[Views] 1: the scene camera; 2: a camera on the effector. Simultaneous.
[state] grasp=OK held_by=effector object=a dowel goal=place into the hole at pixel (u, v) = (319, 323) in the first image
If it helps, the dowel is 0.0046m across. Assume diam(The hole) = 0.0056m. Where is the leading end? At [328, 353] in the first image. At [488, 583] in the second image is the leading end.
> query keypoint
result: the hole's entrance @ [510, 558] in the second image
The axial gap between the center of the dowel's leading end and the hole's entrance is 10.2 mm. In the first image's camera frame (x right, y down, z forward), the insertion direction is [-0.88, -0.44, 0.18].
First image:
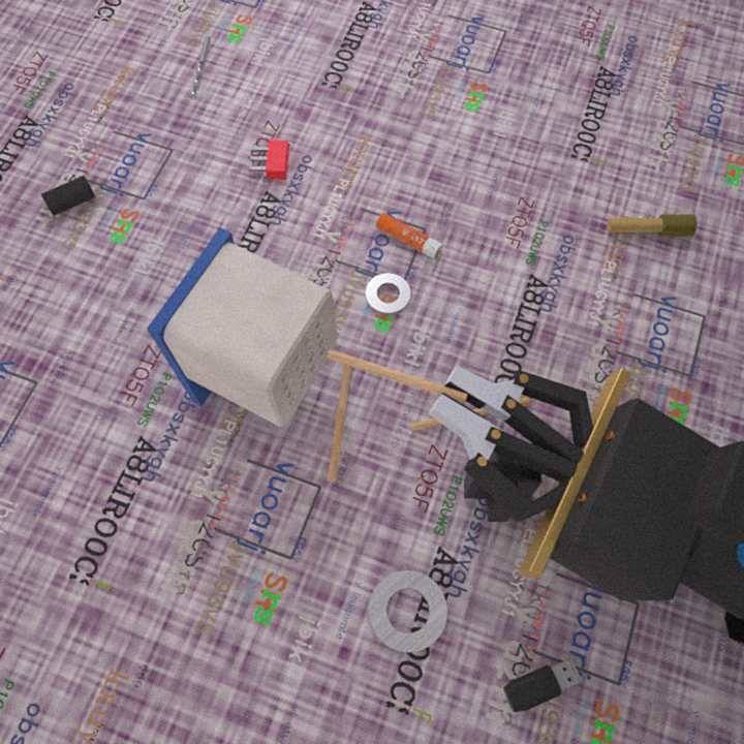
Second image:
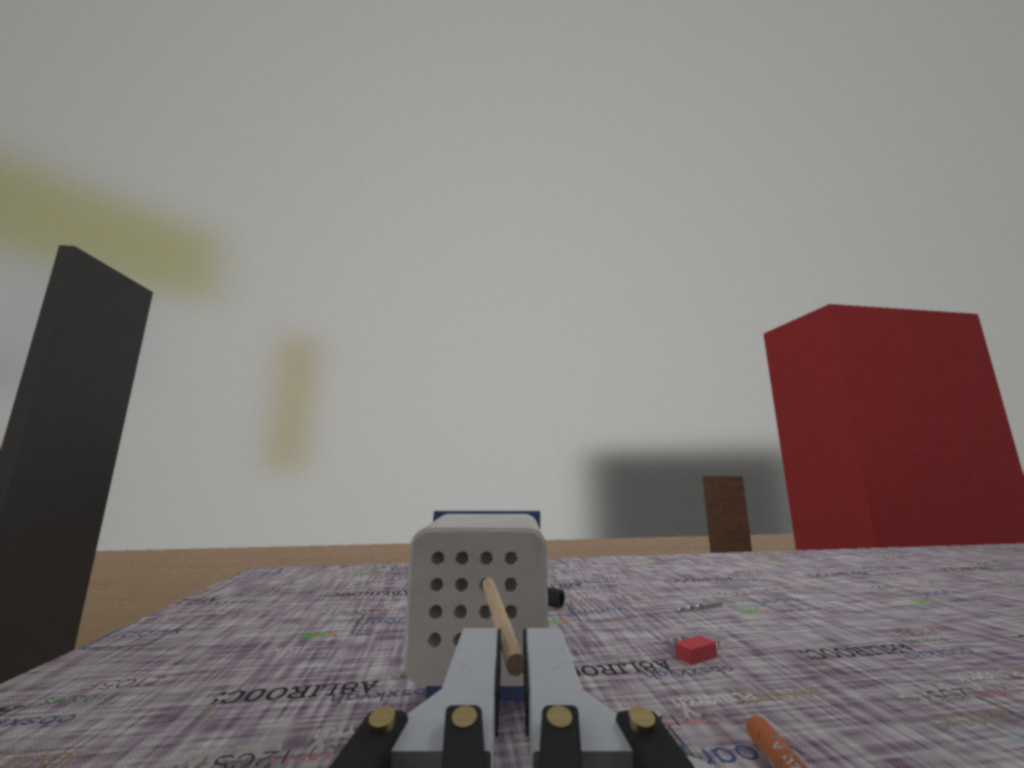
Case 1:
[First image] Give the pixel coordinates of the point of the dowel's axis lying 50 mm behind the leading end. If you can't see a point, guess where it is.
[425, 385]
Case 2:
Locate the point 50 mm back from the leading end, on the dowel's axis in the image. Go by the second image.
[504, 630]
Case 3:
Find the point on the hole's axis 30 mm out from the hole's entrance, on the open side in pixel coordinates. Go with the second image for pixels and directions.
[510, 576]
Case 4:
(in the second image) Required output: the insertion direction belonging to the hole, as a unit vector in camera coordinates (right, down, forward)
[0.00, 0.22, 0.98]
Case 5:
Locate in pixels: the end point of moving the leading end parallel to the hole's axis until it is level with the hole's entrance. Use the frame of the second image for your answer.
[489, 577]
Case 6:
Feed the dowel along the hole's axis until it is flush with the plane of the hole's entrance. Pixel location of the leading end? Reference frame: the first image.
[311, 345]
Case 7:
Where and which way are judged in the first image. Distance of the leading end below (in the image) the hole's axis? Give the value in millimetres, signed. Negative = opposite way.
11
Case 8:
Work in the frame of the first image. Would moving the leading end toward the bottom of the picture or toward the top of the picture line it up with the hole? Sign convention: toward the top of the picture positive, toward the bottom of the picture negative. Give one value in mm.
11
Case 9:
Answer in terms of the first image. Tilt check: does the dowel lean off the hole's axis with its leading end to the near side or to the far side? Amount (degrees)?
Near side, 2 degrees
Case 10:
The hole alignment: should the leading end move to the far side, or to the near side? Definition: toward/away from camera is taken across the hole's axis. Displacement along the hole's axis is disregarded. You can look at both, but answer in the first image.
Near side
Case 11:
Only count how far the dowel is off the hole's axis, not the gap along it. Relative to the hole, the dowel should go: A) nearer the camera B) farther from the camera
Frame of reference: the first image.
A
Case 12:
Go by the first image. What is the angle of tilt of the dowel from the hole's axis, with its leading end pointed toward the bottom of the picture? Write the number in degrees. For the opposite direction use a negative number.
8
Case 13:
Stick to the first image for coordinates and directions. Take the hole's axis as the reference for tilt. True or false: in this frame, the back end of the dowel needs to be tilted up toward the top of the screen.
False
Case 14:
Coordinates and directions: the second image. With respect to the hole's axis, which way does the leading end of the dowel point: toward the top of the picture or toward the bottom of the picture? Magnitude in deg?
Down, 1 degree
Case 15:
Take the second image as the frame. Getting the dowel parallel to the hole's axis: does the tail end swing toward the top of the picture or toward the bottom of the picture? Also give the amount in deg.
Down, 1 degree
